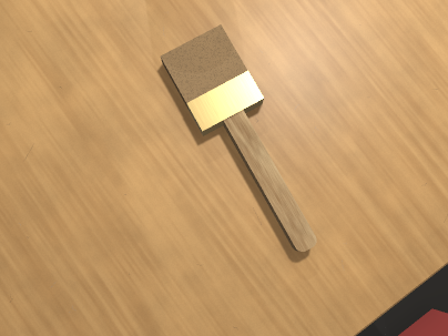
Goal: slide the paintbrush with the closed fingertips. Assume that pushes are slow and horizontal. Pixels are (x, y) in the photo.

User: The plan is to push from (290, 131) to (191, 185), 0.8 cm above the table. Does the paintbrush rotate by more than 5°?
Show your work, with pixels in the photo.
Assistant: In the photo, it goes mostly left.
The center of mass is at (233, 118).
The push's line passes below the center of mass.
Pushing left, below the center of mass, turns it clockwise.
Answer: Yes.
